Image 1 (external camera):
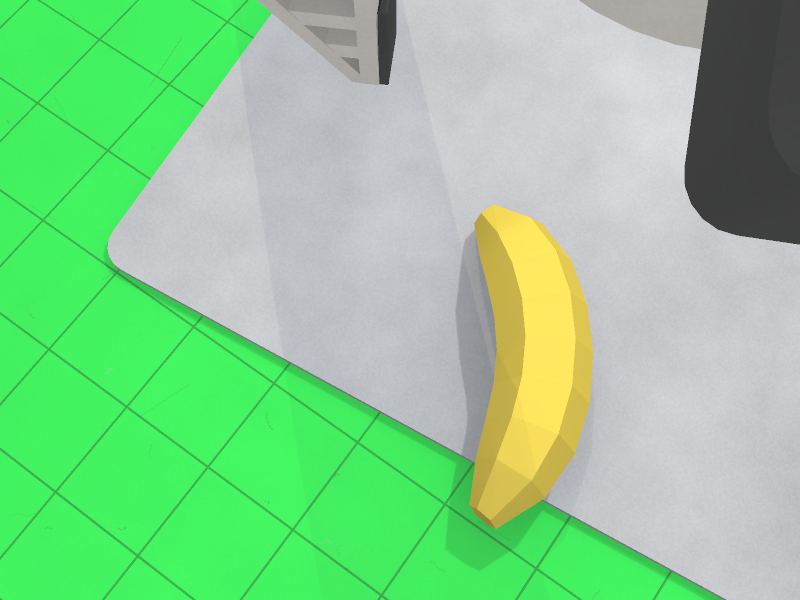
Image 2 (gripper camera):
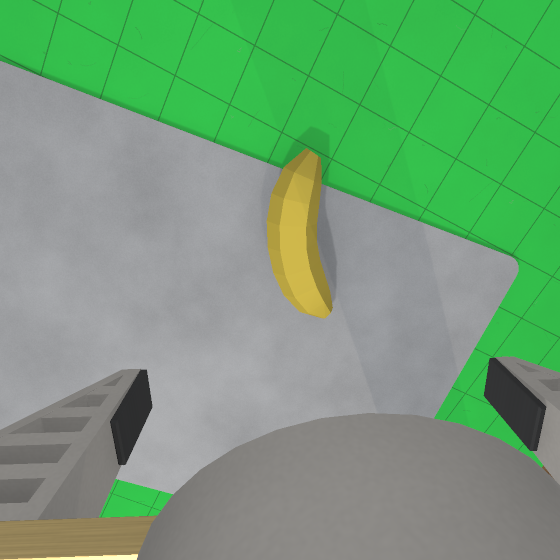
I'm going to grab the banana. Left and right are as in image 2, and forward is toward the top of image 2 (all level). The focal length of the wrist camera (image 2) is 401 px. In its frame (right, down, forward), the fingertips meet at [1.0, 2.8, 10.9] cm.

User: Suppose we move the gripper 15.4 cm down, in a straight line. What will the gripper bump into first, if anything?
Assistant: The table

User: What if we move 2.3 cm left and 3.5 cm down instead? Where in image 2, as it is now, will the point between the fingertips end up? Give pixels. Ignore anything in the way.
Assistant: [241, 327]

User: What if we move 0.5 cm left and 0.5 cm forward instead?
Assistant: [299, 364]

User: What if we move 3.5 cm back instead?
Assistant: [314, 483]

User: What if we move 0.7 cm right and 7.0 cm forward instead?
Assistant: [358, 99]

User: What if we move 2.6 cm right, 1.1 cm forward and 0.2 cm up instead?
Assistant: [422, 348]

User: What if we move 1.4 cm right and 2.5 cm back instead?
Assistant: [363, 457]

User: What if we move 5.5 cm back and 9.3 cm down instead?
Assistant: [296, 374]

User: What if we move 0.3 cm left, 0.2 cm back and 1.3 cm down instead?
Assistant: [302, 364]
